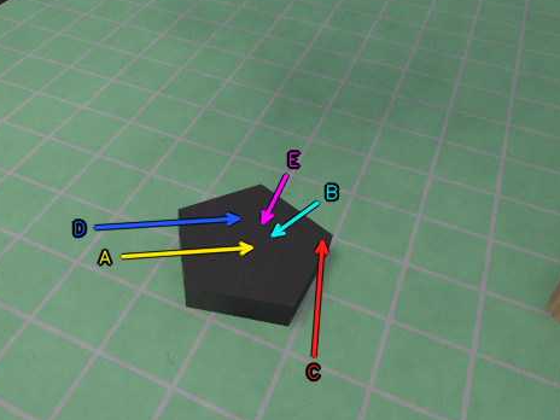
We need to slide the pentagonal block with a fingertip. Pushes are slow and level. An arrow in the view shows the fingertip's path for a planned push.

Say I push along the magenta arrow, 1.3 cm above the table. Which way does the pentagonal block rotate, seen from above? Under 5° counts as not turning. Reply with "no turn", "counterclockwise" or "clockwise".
no turn
